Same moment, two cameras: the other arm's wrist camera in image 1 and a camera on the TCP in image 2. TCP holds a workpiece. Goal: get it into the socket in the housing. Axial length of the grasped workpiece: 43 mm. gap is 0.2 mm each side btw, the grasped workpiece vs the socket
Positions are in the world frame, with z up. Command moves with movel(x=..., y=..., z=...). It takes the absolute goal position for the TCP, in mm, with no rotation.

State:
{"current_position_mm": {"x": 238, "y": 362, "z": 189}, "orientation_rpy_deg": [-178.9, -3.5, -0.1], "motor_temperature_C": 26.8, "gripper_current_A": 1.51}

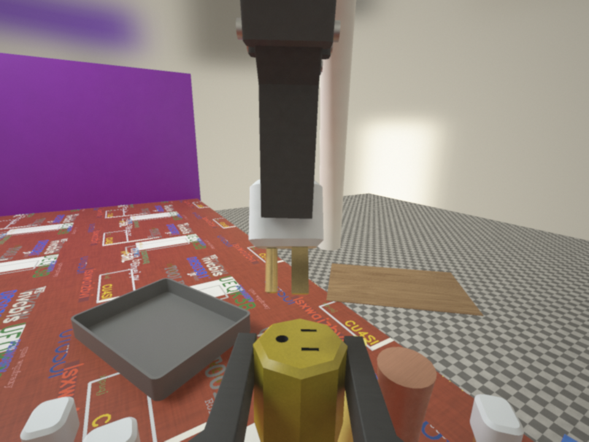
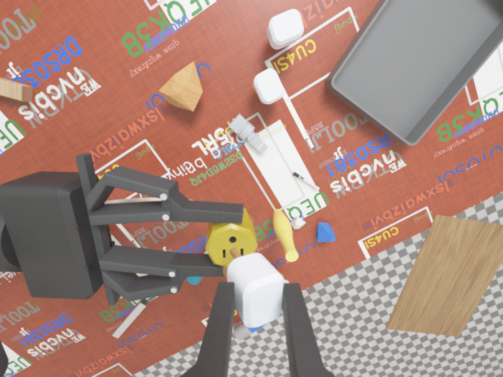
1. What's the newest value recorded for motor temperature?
26.8 C
